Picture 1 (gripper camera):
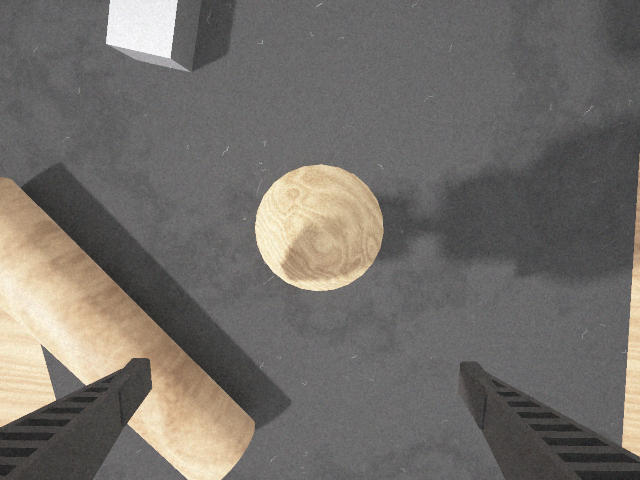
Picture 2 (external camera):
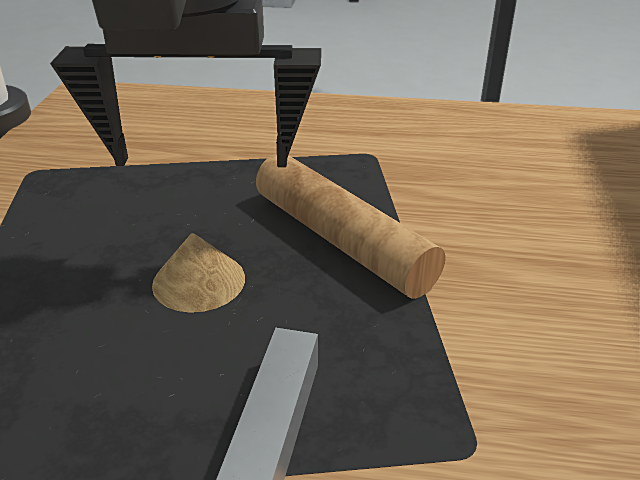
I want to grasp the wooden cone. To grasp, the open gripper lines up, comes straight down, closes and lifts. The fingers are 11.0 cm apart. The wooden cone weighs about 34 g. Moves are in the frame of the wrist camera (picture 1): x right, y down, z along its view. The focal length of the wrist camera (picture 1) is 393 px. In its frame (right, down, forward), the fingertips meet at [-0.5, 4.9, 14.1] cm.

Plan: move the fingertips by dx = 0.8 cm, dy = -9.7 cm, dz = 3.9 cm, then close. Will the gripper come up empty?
Yes
